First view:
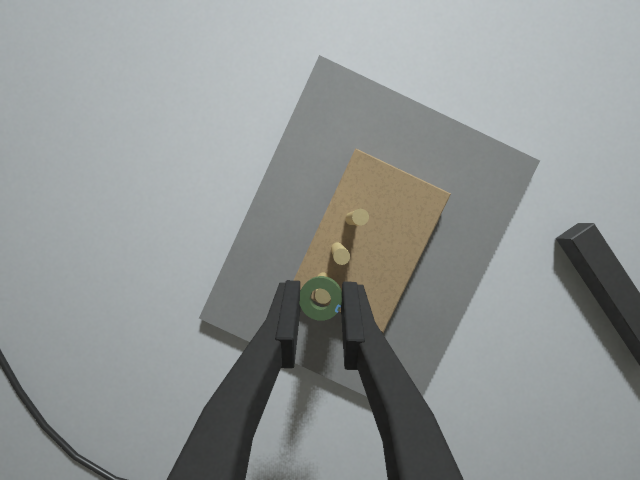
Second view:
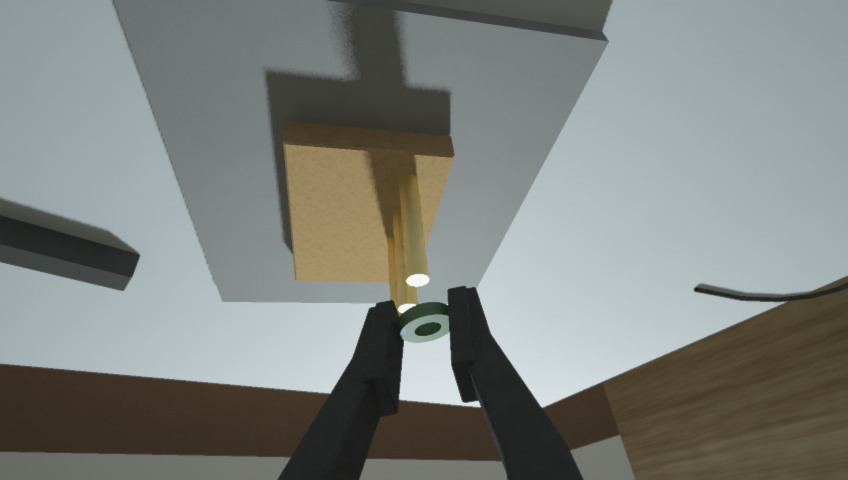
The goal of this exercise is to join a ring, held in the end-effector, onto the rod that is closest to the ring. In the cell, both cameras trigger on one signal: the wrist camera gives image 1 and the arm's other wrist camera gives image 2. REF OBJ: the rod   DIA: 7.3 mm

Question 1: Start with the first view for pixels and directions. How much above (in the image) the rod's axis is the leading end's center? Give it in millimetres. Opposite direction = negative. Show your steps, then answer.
Leading end at [321, 296], rod at [323, 295]
Gap along the axis ≈ 12.0 mm
Pushed straight on, it lands at [321, 290]
Its miss has a component of 4.8 px toward the top of the picture
Scale that way ≈ 2.23 px/mm
Offset = 4.8 / 2.23 = 2.2 mm
So: 2.2
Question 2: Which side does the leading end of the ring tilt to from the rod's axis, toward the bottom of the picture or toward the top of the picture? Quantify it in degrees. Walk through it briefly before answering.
Leading end at [321, 296]
10 mm back along its center line: [318, 302]
If it were straight, that would be at [321, 302]
The difference has a component of 0.0 px toward the bottom of the picture
At about 2.62 px/mm, that's 0.0 / 2.62 = 0.0 mm
Its rear end leans asin(0.0 / 10) = 0° that way
So: 0°
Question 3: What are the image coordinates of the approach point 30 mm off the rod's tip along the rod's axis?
[323, 313]
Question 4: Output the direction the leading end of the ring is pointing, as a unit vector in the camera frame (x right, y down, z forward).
[0.14, -0.05, 0.99]
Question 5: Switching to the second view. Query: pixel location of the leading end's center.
[424, 316]
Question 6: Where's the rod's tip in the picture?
[417, 280]
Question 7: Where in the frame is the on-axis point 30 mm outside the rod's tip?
[426, 370]
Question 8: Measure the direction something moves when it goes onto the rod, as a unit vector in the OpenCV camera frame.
[-0.09, -0.80, 0.60]
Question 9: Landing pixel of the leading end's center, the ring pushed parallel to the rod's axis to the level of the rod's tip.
[421, 283]
